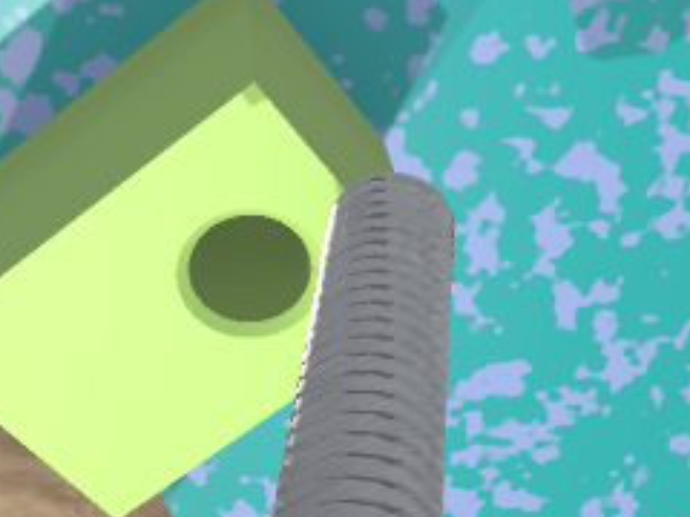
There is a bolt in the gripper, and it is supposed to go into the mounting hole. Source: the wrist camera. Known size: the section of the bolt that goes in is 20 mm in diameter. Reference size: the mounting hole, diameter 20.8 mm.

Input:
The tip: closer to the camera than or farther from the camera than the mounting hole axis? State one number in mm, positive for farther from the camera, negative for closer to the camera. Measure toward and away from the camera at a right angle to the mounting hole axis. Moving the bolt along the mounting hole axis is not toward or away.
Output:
-10.6
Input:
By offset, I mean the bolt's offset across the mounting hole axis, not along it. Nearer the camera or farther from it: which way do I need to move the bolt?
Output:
Farther from it.
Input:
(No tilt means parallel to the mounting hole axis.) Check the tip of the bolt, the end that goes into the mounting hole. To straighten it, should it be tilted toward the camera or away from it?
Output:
Away from it
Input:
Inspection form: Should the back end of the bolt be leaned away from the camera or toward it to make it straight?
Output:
The back end should be leaned 6.0° toward the camera.
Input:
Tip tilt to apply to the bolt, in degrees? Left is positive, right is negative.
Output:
+12.2°
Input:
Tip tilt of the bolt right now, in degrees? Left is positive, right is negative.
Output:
-12.2°
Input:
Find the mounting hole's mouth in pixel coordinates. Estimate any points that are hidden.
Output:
[250, 275]
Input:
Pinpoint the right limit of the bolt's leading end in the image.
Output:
[450, 219]
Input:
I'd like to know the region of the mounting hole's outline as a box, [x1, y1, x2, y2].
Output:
[188, 220, 312, 328]
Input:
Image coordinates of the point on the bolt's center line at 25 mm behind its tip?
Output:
[381, 321]
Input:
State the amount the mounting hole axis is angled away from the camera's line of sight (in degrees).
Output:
28.6
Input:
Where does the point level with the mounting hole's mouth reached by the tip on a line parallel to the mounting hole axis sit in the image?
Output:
[384, 195]
